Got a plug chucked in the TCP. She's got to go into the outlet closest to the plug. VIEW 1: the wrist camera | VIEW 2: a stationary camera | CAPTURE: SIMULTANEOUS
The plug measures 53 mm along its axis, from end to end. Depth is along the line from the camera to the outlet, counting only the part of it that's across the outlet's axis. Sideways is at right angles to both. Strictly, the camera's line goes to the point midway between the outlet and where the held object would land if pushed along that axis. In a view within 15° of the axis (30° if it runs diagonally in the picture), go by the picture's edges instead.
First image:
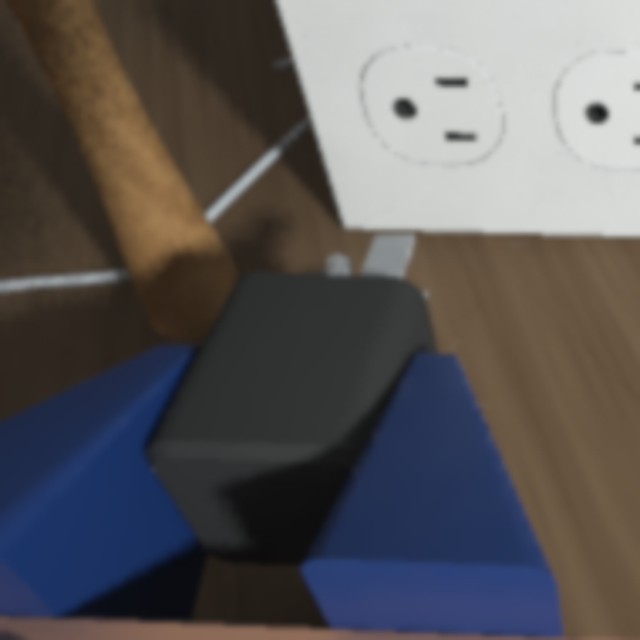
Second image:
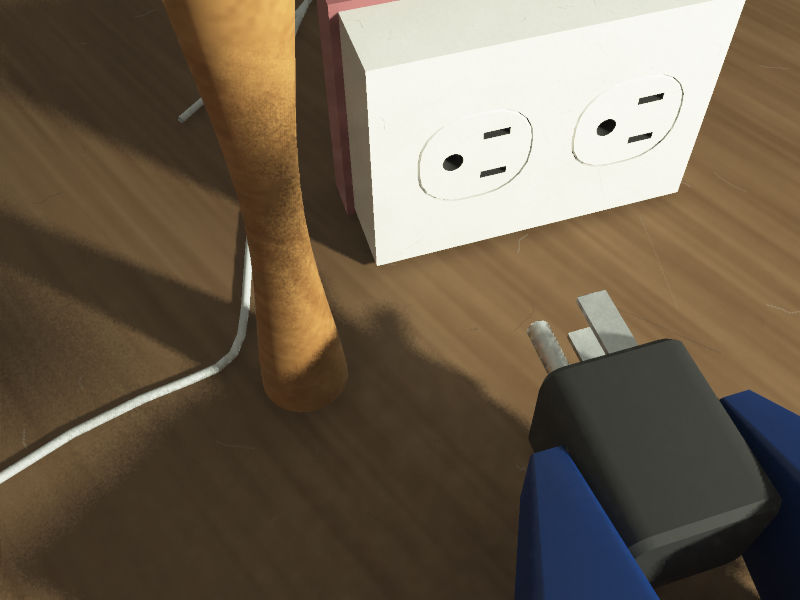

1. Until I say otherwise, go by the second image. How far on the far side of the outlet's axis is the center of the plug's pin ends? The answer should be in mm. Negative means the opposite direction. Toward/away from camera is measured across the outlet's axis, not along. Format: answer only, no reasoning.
0
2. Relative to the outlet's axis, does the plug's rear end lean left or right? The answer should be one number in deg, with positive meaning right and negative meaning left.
0
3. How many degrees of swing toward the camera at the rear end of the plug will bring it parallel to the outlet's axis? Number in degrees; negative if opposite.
0
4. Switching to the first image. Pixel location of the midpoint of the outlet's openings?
(432, 109)
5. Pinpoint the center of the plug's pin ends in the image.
(374, 264)
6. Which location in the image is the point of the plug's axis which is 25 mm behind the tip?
(335, 367)
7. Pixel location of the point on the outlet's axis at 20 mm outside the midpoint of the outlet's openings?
(412, 162)
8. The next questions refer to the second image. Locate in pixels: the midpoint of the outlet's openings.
(475, 157)
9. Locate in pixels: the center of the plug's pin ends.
(562, 319)
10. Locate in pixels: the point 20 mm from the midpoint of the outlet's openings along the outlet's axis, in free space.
(505, 213)
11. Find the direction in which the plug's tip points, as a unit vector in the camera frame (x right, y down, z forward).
[-0.30, -0.75, 0.59]
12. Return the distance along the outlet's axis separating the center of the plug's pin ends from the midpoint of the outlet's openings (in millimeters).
52 mm
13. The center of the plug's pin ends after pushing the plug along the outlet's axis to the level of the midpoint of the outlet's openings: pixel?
(475, 157)
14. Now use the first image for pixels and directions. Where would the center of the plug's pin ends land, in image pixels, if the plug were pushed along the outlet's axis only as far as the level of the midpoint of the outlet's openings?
(432, 109)
